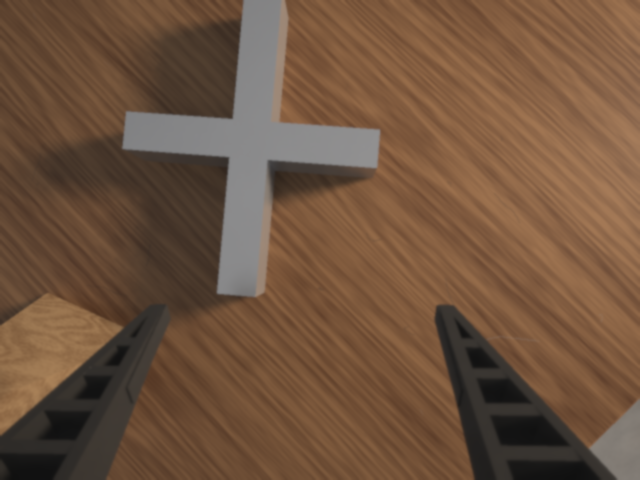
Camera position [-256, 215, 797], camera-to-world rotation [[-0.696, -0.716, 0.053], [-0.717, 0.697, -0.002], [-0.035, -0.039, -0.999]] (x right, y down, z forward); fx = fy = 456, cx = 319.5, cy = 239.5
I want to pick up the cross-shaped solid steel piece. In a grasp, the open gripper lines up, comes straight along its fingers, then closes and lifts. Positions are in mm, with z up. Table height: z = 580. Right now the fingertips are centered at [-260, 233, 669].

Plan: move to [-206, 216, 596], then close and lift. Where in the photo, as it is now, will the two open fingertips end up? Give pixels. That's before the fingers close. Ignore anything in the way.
[174, 181] and [341, 180]

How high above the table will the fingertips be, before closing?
16 mm

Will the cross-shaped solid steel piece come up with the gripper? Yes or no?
Yes

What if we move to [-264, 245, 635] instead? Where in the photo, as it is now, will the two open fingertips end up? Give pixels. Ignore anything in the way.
[187, 331] and [398, 332]

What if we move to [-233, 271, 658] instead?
[36, 332] and [276, 333]
